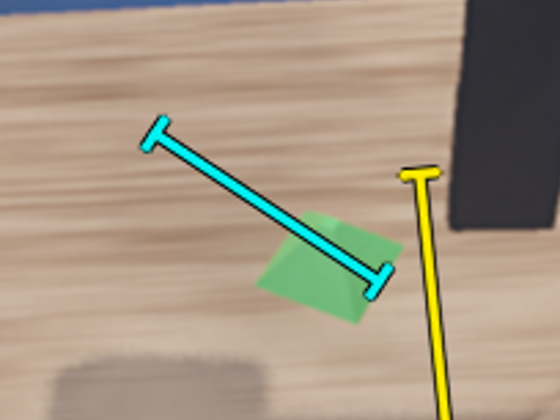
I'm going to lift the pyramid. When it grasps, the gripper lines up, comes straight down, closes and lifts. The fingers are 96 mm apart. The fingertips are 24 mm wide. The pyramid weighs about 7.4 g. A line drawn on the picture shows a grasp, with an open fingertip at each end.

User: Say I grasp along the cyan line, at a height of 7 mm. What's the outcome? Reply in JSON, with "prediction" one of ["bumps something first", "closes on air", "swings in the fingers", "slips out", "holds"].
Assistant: {"prediction": "slips out"}
